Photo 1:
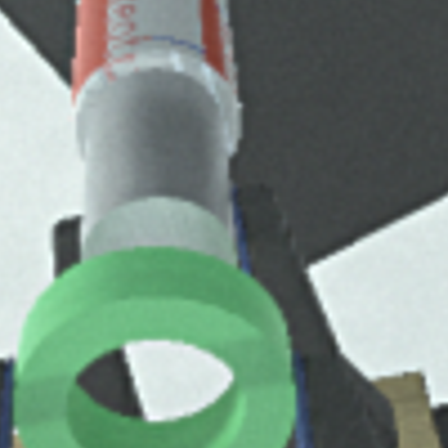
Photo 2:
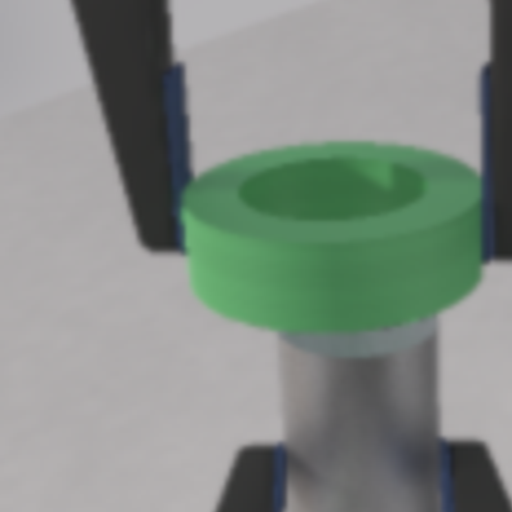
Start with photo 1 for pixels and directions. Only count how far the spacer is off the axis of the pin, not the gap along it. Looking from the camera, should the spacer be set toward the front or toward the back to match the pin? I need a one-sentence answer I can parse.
It should be set toward the front.
